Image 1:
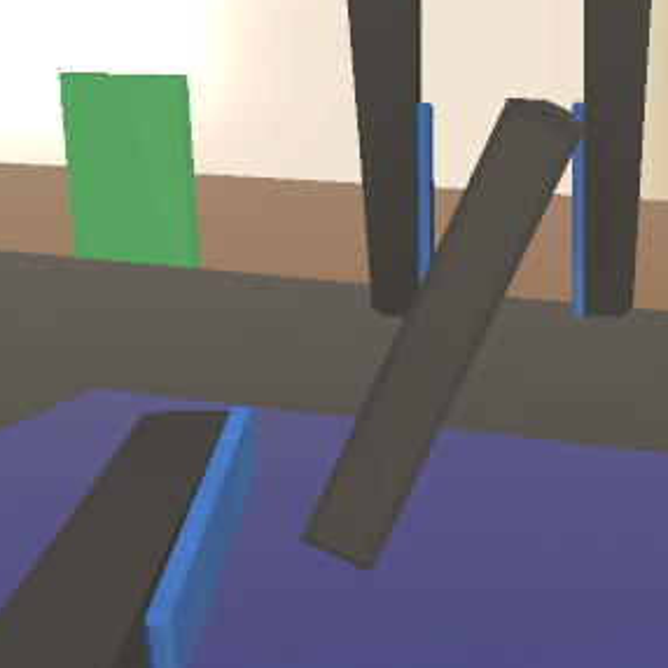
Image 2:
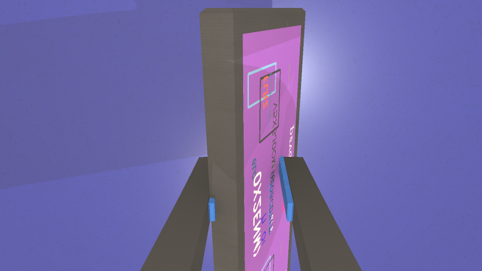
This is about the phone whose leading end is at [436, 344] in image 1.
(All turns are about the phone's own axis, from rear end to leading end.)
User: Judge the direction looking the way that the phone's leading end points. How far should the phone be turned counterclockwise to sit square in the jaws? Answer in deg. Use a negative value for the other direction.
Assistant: -25.9
